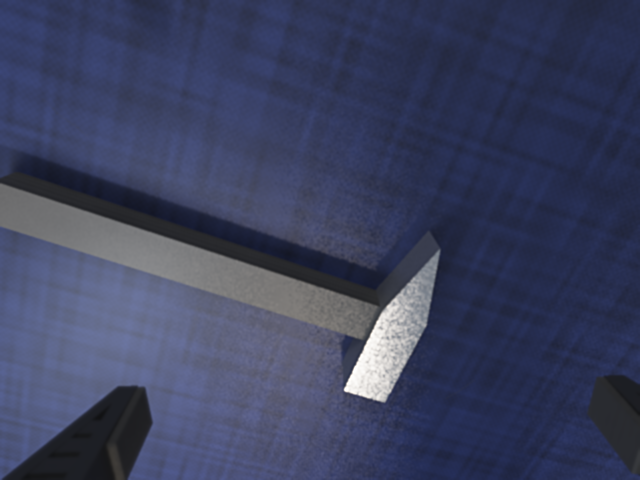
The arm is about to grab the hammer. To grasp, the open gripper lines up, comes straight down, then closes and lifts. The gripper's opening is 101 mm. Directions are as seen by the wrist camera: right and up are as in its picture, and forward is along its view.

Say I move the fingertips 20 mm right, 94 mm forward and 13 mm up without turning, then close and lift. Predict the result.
A finger hits the hammer on the way in.

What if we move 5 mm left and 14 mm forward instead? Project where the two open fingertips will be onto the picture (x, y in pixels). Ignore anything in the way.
(150, 385) and (539, 376)

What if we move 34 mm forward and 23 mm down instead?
(191, 439) and (524, 432)

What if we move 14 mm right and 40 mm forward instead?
(241, 358) and (559, 351)

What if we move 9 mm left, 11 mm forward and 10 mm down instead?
(130, 429) and (527, 420)
